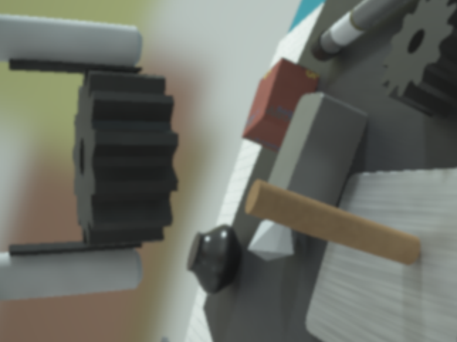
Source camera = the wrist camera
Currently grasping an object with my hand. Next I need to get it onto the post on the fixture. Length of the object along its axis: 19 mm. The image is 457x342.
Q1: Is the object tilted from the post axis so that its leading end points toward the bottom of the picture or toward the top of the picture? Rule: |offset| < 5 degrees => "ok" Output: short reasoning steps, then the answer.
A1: Leading end at [153, 158]
10 mm back along its center line: [116, 158]
If it were straight, that would be at [118, 143]
The difference has a component of 13.8 px toward the bottom of the picture
At about 4.05 px/mm, that's 13.8 / 4.05 = 3.4 mm
Its tail end leans asin(3.4 / 10) = 20° that way, so its leading end points toward the top of the picture
Answer: up

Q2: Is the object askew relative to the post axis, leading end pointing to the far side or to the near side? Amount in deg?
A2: far side, 14 degrees

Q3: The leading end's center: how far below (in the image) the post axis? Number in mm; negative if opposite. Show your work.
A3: Leading end at [153, 158], post at [252, 196]
Gap along the axis ≈ 28.5 mm
Pushed straight on, it lands at [253, 195]
Its miss has a component of 0.8 px toward the top of the picture
Scale that way ≈ 3.73 px/mm
Offset = 0.8 / 3.73 = 0.2 mm
Answer: -0.2
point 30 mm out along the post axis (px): [148, 156]
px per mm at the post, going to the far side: 0.9
